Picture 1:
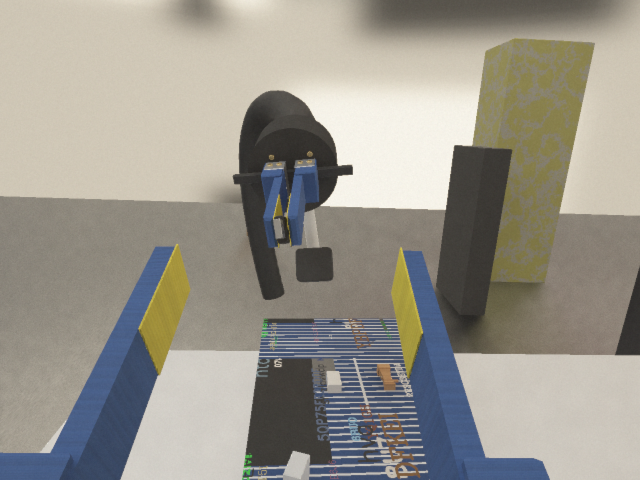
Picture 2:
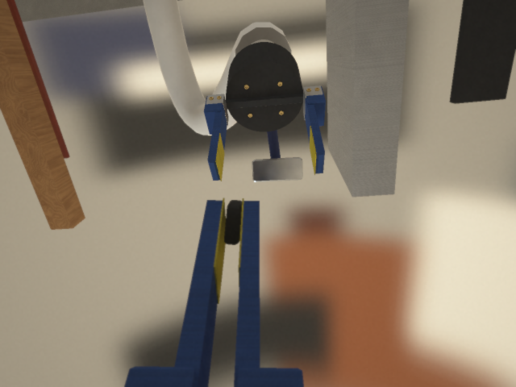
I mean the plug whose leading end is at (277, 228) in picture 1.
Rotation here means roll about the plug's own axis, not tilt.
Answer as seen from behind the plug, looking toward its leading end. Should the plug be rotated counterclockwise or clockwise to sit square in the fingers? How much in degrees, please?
counterclockwise, 5°

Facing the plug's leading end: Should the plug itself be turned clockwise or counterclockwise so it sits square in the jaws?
clockwise

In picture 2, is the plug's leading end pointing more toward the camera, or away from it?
away
